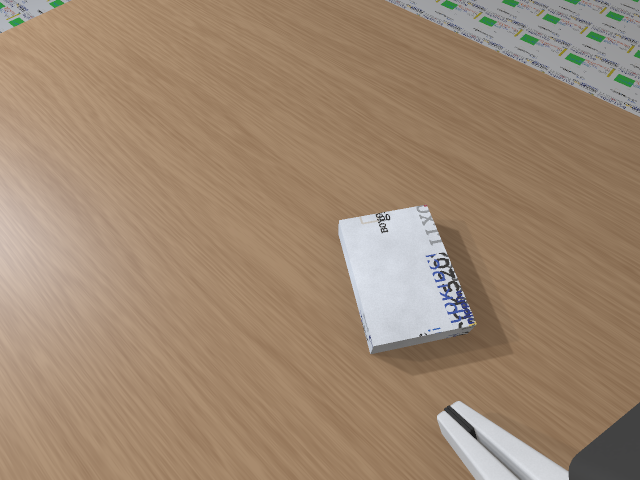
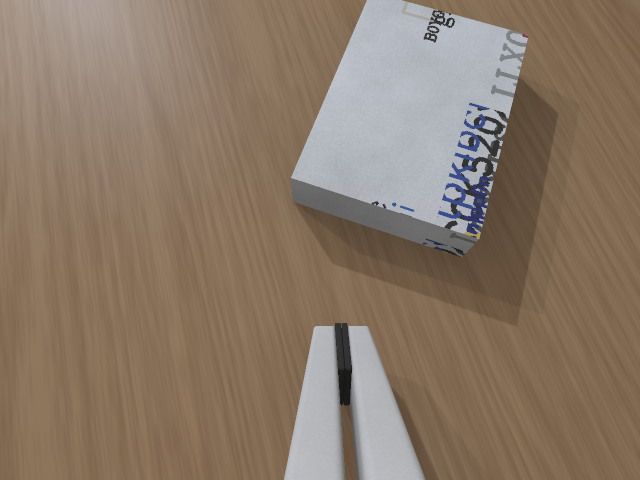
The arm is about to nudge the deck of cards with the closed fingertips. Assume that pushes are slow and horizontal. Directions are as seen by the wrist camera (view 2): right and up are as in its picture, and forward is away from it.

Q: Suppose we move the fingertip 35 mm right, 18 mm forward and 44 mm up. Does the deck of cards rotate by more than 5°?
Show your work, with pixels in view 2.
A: The push goes from (340, 340) to (431, 210).
In view 2, it goes mostly up.
The center of mass is at (413, 116).
The push's line passes right of the center of mass.
Pushing up, right of the center of mass, turns it counterclockwise.
Answer: Yes.

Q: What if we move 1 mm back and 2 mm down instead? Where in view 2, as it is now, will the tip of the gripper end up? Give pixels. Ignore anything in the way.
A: (340, 346)

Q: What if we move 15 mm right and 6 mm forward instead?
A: (384, 336)

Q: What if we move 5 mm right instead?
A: (354, 340)

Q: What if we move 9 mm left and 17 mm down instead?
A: (312, 390)
